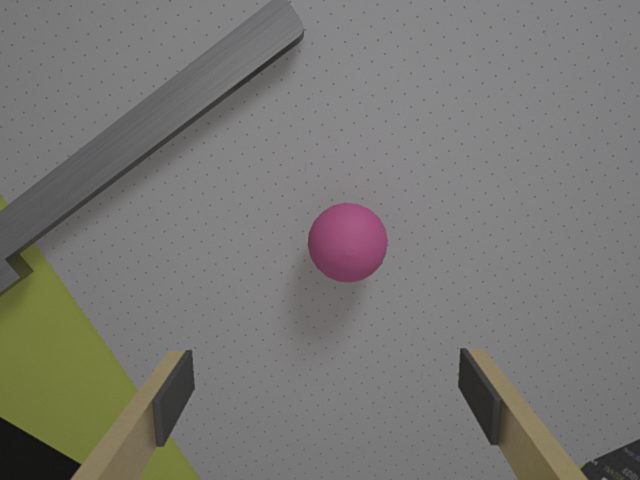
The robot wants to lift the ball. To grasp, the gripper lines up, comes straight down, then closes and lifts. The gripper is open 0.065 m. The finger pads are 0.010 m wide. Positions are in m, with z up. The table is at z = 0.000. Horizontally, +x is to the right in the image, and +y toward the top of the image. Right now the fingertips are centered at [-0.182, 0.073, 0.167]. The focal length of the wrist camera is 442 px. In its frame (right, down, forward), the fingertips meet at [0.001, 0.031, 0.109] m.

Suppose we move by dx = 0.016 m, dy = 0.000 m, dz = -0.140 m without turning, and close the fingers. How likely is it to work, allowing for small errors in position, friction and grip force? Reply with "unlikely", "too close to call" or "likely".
likely

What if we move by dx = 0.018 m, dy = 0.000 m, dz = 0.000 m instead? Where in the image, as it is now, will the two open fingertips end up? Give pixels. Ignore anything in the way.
[266, 369] and [532, 367]

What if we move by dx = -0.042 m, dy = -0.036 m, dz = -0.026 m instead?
[93, 431] and [296, 430]

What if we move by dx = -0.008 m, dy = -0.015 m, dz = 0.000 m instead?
[164, 424] and [420, 423]

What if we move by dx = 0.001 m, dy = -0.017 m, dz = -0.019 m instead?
[219, 392] and [439, 391]
